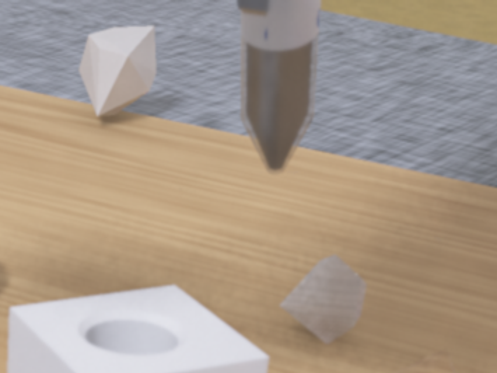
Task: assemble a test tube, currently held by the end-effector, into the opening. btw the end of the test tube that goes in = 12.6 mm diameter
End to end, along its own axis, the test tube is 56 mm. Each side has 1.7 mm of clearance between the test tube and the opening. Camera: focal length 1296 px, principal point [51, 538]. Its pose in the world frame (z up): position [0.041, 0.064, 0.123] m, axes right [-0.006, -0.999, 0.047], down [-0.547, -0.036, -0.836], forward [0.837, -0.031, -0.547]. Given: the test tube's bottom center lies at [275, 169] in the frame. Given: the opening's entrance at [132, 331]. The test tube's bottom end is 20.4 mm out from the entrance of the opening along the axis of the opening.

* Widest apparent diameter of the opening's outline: 94 px
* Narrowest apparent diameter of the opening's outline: 38 px
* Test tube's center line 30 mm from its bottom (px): [280, 13]
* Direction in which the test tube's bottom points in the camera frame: [0.11, 0.62, 0.78]
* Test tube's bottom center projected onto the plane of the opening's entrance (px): [260, 276]
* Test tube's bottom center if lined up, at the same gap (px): [142, 215]

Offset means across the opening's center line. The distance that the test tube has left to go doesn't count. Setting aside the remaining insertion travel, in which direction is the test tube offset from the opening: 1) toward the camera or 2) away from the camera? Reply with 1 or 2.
2

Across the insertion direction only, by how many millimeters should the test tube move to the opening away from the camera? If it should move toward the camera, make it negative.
-31.0 mm

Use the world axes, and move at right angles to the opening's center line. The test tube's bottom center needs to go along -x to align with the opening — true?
Yes

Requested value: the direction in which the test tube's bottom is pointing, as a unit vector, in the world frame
[0.31, -0.16, -0.94]

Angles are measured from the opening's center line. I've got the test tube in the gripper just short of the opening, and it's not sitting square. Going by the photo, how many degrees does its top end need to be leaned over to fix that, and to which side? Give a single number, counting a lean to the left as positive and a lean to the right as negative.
-6°

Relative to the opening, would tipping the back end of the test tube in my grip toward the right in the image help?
Yes

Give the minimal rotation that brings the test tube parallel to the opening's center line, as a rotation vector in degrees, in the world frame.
[9, 18, 0]

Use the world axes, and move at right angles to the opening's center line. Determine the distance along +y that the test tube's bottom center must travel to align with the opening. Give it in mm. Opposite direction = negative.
25.8

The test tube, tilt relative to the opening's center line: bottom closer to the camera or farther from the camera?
Farther
